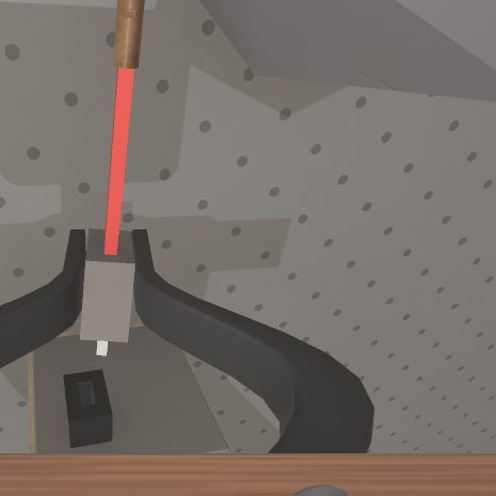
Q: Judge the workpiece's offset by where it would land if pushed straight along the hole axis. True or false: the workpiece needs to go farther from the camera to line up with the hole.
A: False
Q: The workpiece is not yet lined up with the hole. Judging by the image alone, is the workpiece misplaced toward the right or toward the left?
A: Toward the right
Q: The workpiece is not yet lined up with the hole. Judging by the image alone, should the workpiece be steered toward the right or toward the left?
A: Toward the left
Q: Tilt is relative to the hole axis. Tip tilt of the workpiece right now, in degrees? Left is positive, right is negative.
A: +4°
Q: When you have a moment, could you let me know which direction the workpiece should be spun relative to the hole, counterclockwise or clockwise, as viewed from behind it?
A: Counterclockwise
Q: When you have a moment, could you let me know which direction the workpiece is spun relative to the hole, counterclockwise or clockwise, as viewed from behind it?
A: Clockwise
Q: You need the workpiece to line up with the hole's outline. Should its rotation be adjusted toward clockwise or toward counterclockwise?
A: It should be adjusted toward counterclockwise.
